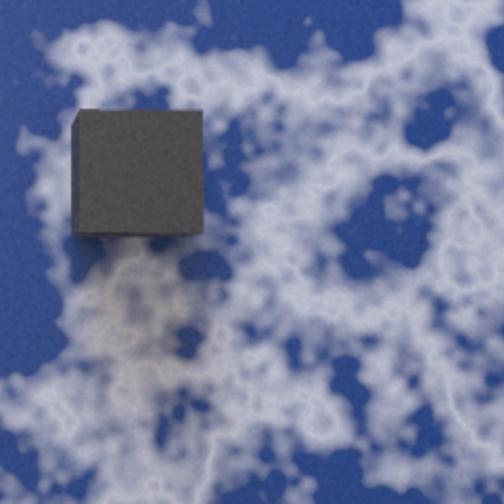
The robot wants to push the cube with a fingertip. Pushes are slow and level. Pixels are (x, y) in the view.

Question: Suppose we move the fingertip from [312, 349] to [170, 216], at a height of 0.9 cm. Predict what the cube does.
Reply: It slides along with almost no turn.
